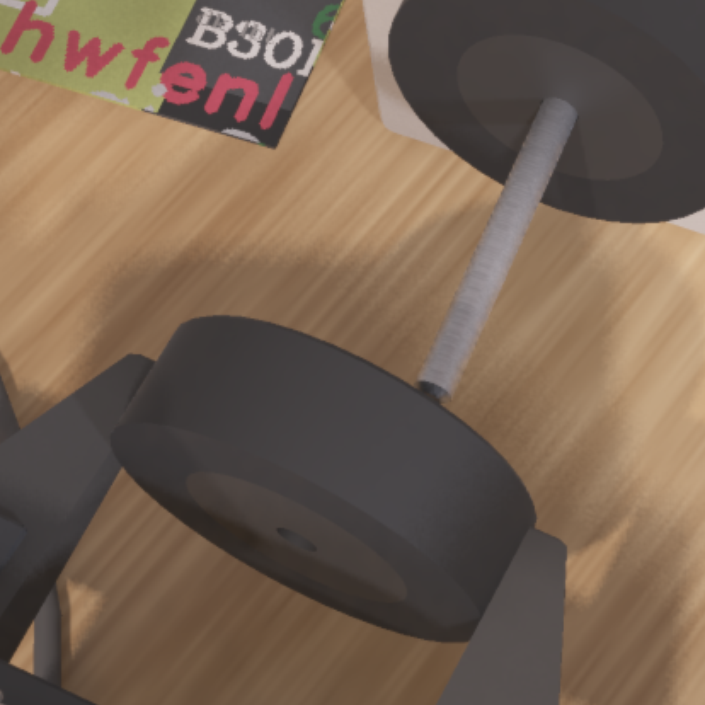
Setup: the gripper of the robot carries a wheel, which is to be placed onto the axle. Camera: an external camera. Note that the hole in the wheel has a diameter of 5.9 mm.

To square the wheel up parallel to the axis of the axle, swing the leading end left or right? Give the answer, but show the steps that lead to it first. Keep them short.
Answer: Leading end at [356, 432]
10 mm back along its center line: [321, 495]
If it were straight, that would be at [326, 497]
The difference has a component of 5.7 px left
At about 7.71 px/mm, that's 5.7 / 7.71 = 0.7 mm
Its back end leans asin(0.7 / 10) = 4° that way, so its leading end points right
Final answer: Left
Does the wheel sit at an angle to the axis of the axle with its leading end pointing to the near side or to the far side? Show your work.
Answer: If it were straight, the wheel would be seen about 70° from end-on
It's seen about 72° from end-on
Its back end leans 72 - 70 = 2° to the far side, so its leading end points to the near side
Final answer: Near side
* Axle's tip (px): [429, 398]
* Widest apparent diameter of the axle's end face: 24 px
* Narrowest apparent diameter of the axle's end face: 9 px
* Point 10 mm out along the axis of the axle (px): [400, 462]
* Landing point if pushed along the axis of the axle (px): [381, 380]
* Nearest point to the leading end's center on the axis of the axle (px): [406, 450]
